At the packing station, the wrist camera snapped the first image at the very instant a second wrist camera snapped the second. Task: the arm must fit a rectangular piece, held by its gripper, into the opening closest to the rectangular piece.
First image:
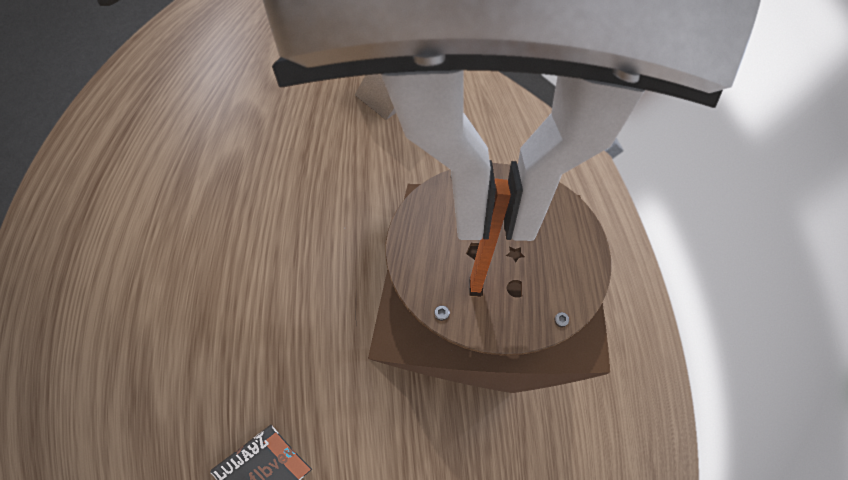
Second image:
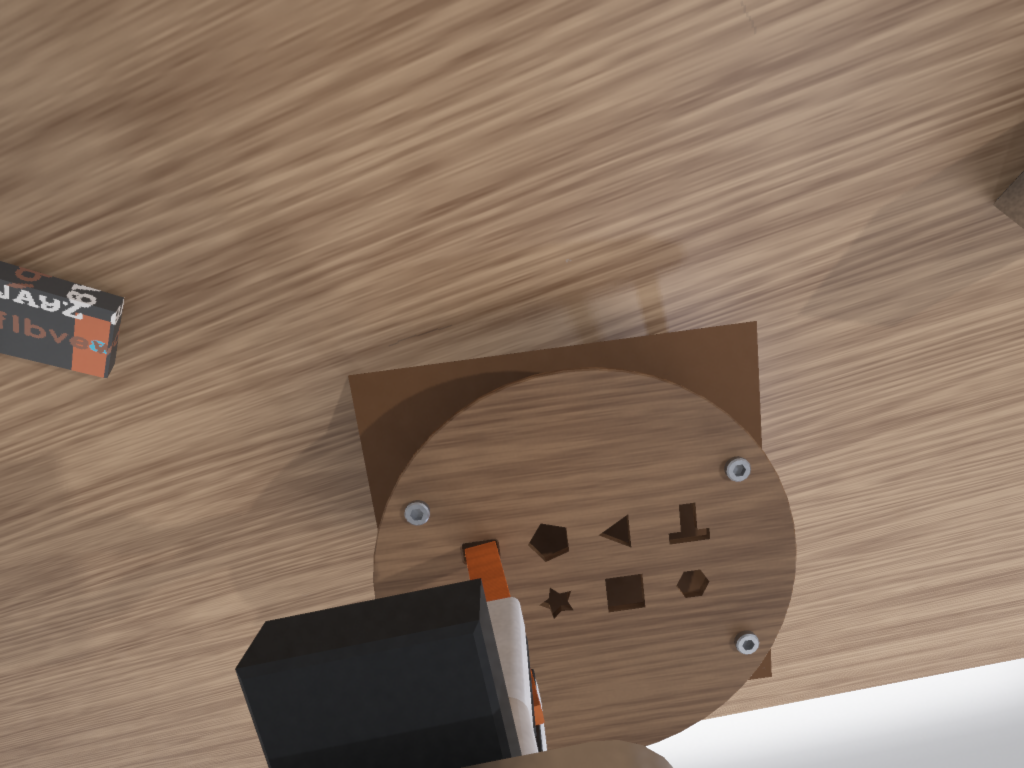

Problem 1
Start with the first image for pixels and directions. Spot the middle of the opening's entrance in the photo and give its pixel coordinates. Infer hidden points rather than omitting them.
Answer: (476, 286)
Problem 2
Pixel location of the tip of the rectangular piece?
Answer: (475, 284)
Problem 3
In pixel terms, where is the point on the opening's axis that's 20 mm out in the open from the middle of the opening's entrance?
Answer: (480, 258)
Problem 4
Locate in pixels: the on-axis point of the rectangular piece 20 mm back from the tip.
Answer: (485, 251)
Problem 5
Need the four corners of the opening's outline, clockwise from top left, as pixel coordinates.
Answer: (470, 276), (482, 277), (481, 296), (469, 295)
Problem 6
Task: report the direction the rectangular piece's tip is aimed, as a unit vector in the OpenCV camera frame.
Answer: [-0.05, 0.69, 0.72]
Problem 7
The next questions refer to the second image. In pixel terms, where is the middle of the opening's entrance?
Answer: (480, 551)
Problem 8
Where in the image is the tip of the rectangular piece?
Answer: (481, 552)
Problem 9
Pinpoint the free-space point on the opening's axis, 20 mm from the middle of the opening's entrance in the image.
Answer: (478, 599)
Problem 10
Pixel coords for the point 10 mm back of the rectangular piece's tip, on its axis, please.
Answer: (487, 577)
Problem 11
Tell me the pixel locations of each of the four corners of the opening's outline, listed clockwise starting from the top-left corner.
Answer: (461, 544), (496, 539), (499, 558), (464, 563)
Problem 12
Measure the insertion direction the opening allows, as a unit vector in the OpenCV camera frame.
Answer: [-0.04, -0.20, 0.98]
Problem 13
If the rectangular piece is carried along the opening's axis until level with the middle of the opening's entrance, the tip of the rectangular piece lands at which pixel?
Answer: (481, 550)
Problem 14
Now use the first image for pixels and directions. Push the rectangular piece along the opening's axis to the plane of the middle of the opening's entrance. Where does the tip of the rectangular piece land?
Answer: (475, 285)
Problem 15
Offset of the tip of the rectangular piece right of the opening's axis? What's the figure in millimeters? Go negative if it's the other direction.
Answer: -0.3
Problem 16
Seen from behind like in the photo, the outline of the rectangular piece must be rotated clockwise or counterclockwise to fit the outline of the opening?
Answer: clockwise
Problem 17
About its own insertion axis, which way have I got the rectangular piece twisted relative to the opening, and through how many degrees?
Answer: Counterclockwise, through 4 degrees.
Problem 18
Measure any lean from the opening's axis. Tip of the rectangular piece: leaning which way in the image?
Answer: Left
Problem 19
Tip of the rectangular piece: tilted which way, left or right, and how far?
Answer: 5° to the left
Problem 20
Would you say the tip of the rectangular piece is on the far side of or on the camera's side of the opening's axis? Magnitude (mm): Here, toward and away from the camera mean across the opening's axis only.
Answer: 0.3 mm to the far side
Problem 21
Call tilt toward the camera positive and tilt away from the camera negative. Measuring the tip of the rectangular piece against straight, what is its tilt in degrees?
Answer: +8°
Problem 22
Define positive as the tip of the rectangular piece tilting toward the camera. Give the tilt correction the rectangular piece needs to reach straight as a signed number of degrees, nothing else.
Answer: -8
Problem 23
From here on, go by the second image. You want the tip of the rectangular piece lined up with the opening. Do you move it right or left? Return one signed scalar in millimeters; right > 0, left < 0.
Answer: -0.3
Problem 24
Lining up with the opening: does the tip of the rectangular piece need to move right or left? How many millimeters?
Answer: 0.3 mm left
